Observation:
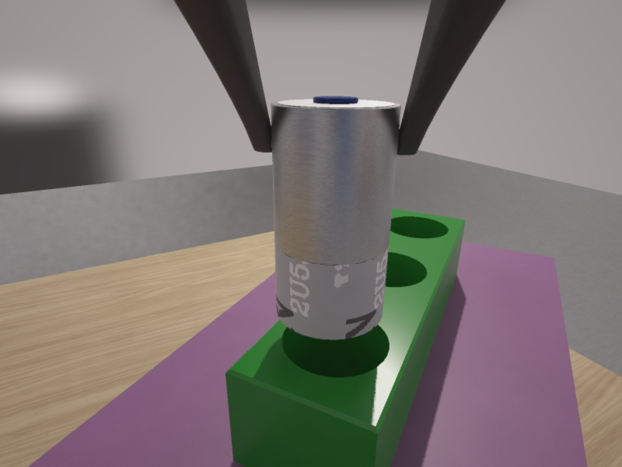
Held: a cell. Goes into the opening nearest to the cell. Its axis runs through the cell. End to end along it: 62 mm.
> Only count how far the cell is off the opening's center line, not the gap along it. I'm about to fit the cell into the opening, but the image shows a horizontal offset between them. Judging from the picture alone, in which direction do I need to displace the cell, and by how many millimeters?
Right, 2 mm.

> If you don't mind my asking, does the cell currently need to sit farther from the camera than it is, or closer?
closer
